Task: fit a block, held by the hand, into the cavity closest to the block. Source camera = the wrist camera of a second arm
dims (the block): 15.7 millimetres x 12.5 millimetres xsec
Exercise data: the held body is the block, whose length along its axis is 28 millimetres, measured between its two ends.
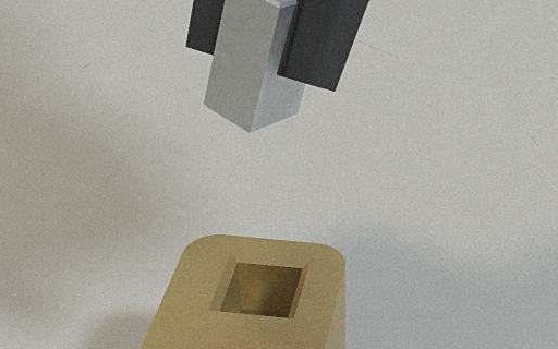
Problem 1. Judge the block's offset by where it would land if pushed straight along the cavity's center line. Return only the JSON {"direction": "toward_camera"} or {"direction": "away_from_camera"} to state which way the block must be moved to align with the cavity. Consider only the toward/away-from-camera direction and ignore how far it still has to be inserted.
{"direction": "away_from_camera"}
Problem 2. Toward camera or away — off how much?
3.1 mm toward the camera.
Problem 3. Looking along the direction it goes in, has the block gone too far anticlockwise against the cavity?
No
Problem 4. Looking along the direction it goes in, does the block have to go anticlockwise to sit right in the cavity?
Yes
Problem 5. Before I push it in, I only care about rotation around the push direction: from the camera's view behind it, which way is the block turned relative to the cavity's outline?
Clockwise
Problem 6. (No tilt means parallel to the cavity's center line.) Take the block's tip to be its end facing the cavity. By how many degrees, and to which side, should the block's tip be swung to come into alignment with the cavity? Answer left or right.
15 degrees, right
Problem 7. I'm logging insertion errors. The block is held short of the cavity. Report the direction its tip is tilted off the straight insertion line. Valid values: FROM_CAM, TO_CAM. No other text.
TO_CAM
